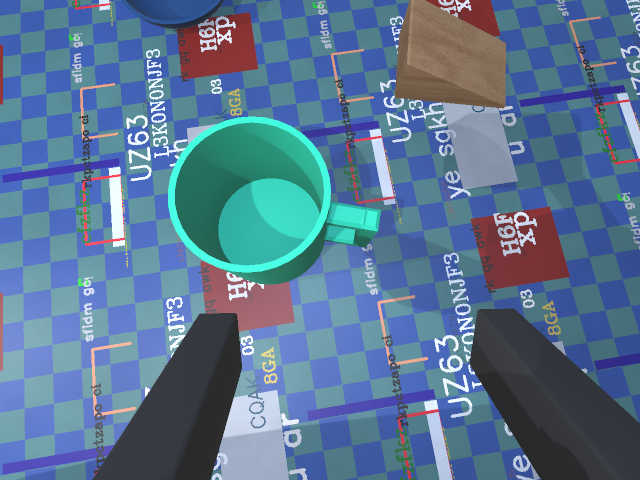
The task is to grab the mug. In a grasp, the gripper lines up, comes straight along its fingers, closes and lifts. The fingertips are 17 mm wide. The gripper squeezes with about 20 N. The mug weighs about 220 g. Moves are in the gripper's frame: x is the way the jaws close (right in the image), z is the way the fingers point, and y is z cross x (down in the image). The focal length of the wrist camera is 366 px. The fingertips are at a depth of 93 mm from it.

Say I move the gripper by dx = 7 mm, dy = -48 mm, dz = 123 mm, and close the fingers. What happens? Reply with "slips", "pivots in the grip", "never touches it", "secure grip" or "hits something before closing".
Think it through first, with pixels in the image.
Open fingertips: [290, 125] and [402, 123]
Their height above the table: 86 mm
Way in: a finger hits the mug at [290, 134].
Answer: hits something before closing
